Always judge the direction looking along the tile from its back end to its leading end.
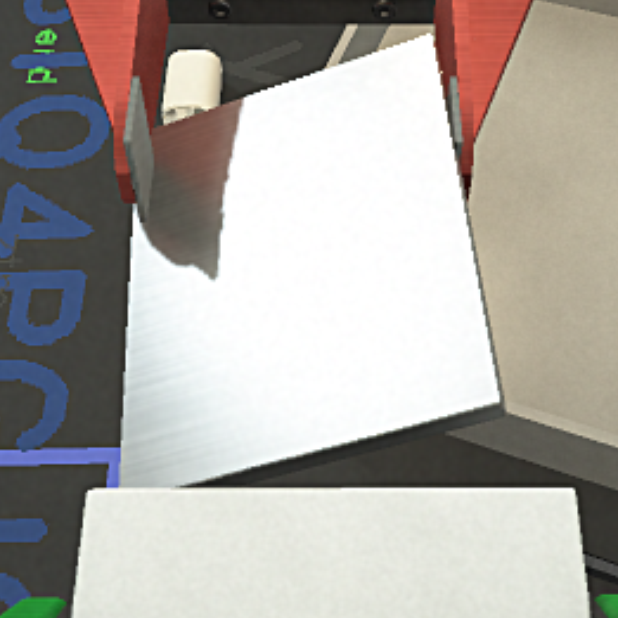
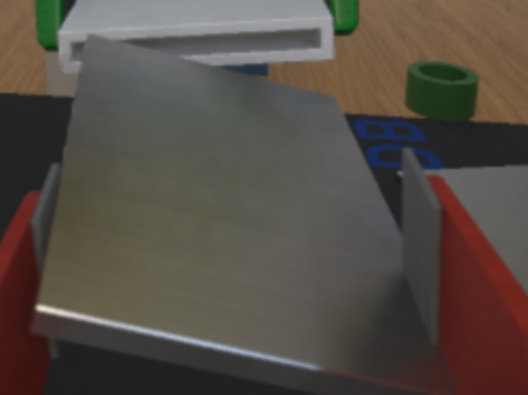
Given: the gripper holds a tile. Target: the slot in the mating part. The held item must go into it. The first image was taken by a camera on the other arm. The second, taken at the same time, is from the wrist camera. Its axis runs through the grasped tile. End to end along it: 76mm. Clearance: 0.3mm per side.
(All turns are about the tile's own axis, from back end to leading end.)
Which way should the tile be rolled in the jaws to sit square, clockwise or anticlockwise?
Anticlockwise

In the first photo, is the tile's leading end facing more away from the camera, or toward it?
Toward
